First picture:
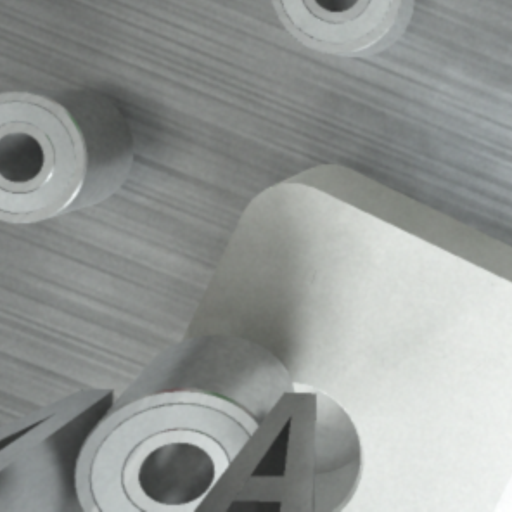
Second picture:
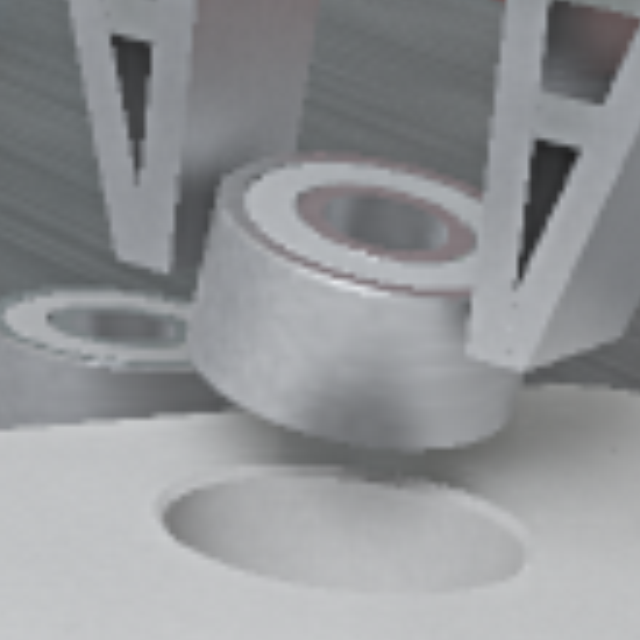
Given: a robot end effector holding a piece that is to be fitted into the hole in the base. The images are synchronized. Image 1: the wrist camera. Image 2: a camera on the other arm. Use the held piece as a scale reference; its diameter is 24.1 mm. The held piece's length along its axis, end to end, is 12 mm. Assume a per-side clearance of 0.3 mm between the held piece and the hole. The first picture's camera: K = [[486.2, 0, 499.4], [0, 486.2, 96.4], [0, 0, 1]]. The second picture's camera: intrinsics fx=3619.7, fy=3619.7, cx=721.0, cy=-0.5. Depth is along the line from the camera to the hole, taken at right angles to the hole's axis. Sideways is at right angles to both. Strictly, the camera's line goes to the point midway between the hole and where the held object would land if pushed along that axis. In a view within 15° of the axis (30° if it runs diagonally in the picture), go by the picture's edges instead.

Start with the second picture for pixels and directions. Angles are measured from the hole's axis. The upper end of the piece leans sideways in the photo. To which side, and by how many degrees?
Right, 5°
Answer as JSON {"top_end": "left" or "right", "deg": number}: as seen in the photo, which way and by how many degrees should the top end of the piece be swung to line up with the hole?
{"top_end": "left", "deg": 5}
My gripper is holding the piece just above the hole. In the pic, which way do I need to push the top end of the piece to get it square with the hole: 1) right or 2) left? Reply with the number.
2
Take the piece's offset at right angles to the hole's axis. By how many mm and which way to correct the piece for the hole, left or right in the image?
1.1 mm right
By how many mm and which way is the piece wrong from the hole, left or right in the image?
1.1 mm left
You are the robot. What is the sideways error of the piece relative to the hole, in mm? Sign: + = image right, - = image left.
-1.1 mm
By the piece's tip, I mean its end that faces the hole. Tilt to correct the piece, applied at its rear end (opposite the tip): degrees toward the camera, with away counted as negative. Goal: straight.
-9°
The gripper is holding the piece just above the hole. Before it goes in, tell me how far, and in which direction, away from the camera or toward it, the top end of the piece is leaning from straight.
9 degrees, toward the camera
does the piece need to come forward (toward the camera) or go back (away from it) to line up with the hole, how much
forward, 15.6 mm
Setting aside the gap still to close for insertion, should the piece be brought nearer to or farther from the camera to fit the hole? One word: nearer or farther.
nearer
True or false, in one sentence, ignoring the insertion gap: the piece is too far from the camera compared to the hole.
True, it is too far from the camera.
